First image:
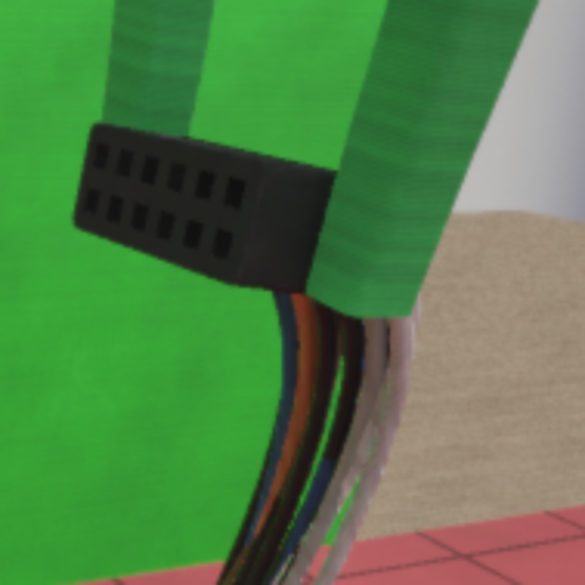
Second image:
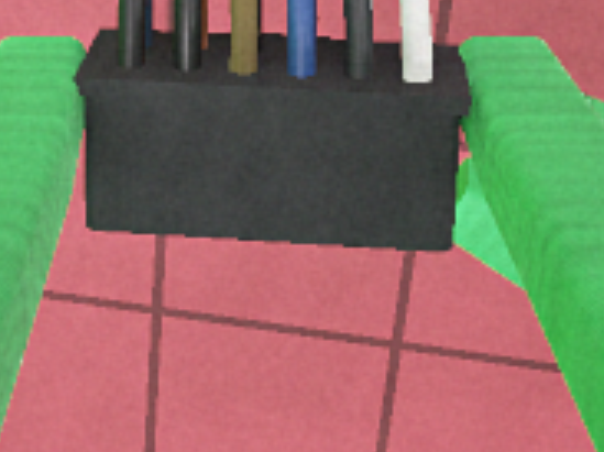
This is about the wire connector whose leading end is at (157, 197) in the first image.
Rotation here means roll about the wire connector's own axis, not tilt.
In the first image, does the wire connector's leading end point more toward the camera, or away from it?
Toward

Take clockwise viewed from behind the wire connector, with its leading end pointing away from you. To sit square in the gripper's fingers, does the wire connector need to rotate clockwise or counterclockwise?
Counterclockwise
